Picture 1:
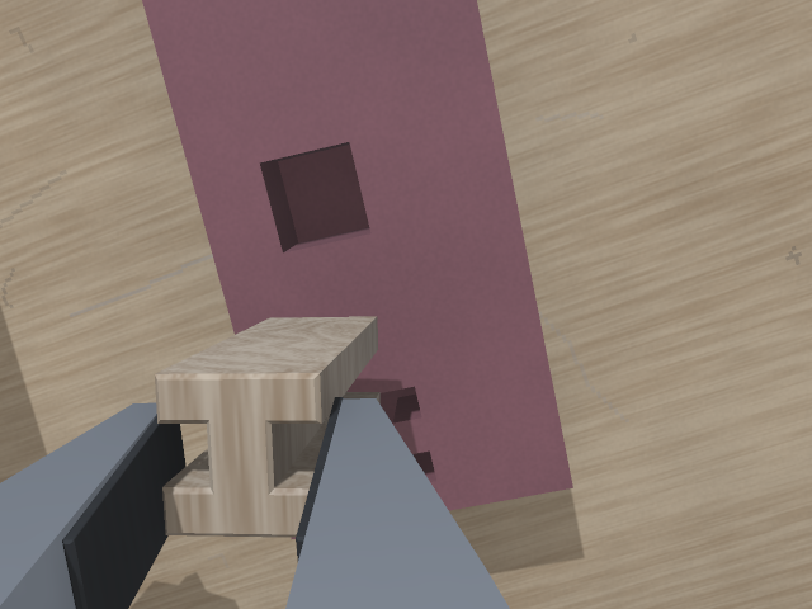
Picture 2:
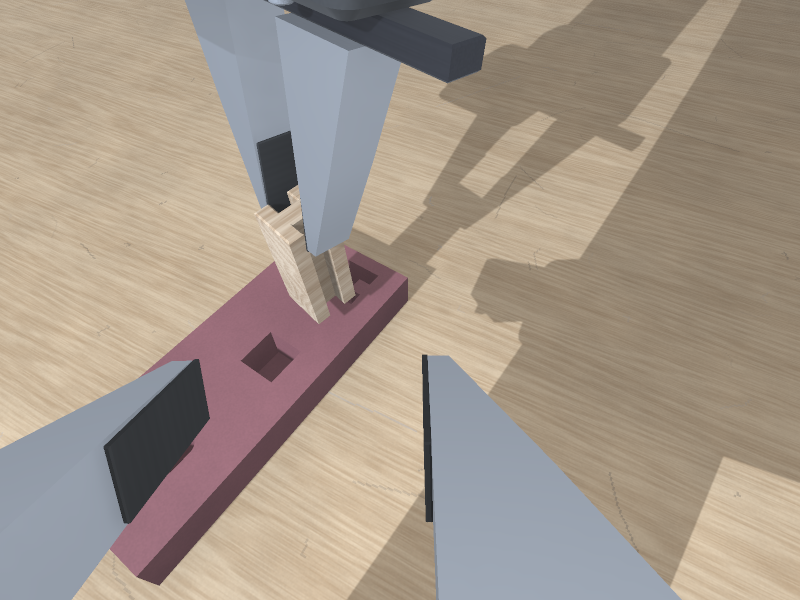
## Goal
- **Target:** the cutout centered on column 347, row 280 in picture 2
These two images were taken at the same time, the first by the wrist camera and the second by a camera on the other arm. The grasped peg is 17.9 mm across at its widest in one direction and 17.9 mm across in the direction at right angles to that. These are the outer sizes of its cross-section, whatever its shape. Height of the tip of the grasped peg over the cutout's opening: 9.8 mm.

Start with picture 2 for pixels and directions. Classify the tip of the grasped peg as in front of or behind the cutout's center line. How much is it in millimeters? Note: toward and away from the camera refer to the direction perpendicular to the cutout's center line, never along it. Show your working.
Picture 2: tip at (322, 296), cutout at (347, 280)
Picture 1: tip at (325, 370), cutout at (376, 443)
Let g be the gap along the axis, d the offset away from picture 2's camera, and s the offset to the right in picture 2
s ≈ -10.9 mm
In picture 2 it looks -4.9 mm out along the axis: 0.66 g + 0.75 d + 0.03 s = -4.9
In picture 1 it looks -11.0 mm across the axis (right is positive): 0.96 d - 0.28 s = -11.0
Solving: g = 9.7 mm, d = -14.6 mm
=> 14.6 mm in front
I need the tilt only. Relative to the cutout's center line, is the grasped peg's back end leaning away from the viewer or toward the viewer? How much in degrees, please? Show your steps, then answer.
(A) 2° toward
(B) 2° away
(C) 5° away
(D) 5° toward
If it were straight, the grasped peg would be seen about 40° from end-on
It's seen about 35° from end-on
Its back end leans 40 - 35 = 5° toward the viewer, so its tip points away from the viewer
=> D
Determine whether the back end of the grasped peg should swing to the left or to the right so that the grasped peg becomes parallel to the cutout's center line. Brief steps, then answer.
Tip at (322, 296)
30 mm back along its center line: (306, 246)
If it were straight, that would be at (310, 240)
The difference has a component of 5.1 px to the left
At about 3.05 px/mm, that's 5.1 / 3.05 = 1.7 mm
Its back end leans asin(1.7 / 30) = 3° that way, so its tip points to the right
=> Right
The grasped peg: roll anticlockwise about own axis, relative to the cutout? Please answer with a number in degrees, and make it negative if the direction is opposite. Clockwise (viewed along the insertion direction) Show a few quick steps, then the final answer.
Across its tip, its midline runs from (305, 309) to (339, 283)
Matched to the cutout, that would run from (308, 312) to (336, 281)
So it's rolled about 11° clockwise
=> -11
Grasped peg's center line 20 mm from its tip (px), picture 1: (297, 398)
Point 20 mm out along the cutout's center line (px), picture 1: (364, 492)
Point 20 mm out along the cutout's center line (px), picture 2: (342, 246)
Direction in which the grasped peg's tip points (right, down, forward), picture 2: [0.05, 0.55, 0.84]
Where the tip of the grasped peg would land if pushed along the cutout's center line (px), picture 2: (326, 311)
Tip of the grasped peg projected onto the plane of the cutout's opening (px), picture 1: (334, 354)
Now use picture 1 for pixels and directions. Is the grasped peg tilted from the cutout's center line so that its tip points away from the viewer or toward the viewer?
Away
